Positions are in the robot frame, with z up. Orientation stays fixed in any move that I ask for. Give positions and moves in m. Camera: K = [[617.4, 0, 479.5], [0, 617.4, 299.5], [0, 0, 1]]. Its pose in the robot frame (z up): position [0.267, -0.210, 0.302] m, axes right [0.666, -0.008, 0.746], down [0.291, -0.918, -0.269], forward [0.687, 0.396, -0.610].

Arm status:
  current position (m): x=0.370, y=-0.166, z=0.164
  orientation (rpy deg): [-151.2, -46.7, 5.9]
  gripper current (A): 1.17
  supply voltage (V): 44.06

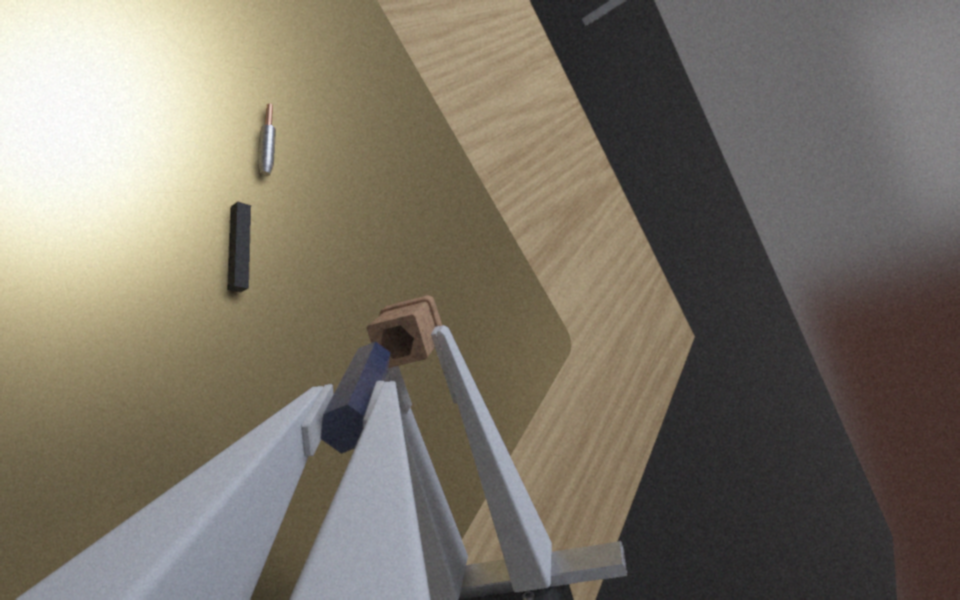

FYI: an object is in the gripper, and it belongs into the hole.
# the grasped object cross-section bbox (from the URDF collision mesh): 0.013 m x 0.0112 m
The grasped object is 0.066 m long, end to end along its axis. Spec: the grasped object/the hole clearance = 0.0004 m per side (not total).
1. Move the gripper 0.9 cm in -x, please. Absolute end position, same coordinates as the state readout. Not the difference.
x=0.361, y=-0.166, z=0.164
